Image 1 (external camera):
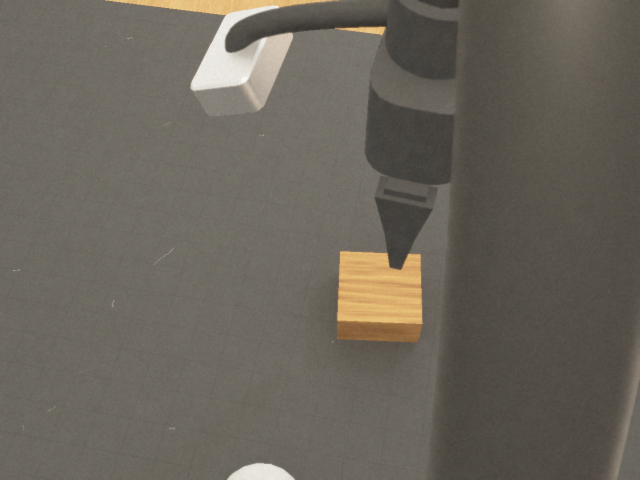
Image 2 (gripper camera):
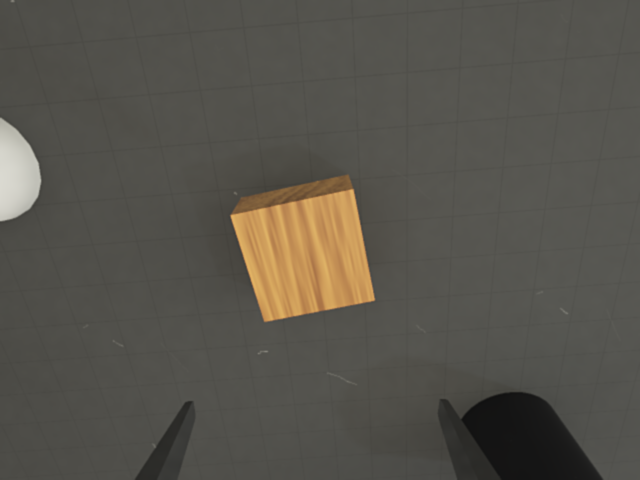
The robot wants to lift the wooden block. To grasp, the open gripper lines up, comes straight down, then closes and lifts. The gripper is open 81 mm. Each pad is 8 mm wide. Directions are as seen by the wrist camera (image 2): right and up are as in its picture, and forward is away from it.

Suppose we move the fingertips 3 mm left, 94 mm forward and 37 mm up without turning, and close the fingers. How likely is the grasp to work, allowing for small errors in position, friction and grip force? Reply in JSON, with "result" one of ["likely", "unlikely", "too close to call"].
{"result": "likely"}

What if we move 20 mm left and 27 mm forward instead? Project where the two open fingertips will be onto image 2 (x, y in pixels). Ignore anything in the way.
(164, 380) and (368, 378)

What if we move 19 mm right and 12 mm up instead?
(251, 372) and (495, 370)

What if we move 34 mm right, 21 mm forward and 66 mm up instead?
(300, 211) and (510, 211)

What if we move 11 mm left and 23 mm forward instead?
(185, 384) and (394, 382)
